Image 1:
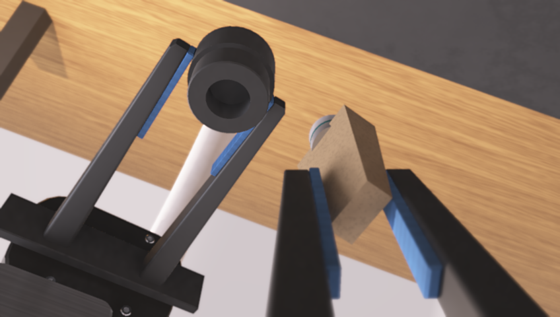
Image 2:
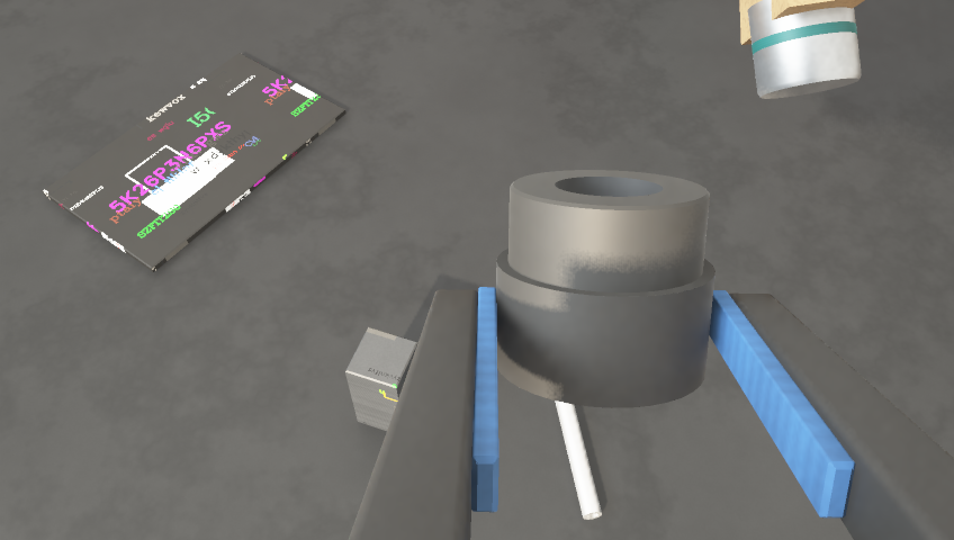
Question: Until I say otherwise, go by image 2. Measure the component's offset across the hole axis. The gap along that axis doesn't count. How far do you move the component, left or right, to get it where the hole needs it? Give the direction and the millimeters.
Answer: 24.2 mm left
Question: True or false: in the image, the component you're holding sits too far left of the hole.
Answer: False
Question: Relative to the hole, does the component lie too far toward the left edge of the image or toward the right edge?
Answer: It lies too far toward the right edge.
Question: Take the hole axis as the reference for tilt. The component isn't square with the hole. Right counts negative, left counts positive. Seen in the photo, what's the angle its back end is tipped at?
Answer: 12°
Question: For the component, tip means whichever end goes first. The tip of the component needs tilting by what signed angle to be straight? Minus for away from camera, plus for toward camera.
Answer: -11°
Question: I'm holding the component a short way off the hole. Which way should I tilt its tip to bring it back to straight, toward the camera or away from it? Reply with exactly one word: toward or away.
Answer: away
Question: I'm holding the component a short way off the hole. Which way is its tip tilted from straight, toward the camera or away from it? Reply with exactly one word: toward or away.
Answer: toward
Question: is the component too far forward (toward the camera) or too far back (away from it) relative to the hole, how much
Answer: too far back, 19.9 mm
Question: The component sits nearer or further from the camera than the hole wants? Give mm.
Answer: Further, 19.9 mm.
